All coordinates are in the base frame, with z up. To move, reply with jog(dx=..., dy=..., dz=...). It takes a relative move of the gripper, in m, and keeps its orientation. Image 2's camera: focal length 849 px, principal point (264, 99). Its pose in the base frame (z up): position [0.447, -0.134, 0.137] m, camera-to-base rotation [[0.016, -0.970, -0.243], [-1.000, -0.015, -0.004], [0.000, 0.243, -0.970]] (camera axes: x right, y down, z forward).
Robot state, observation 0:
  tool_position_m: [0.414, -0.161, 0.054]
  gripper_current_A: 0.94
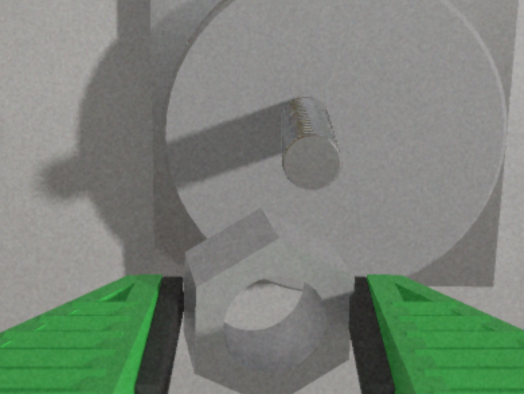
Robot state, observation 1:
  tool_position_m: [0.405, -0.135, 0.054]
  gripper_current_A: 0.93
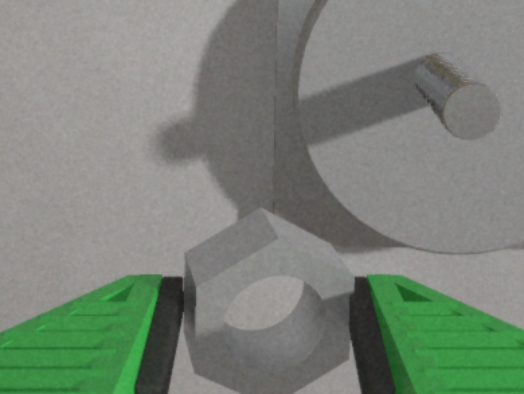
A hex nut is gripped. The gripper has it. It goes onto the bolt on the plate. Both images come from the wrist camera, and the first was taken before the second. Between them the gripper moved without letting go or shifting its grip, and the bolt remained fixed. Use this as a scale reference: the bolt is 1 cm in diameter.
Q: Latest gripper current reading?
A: 0.93 A
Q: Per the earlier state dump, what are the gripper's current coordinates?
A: [0.405, -0.135, 0.054]
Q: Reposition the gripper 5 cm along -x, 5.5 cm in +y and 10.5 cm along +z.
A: jog(dx=-0.050, dy=0.055, dz=0.105)
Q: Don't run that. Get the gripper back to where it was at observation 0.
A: jog(dx=0.009, dy=-0.026, dz=0.000)
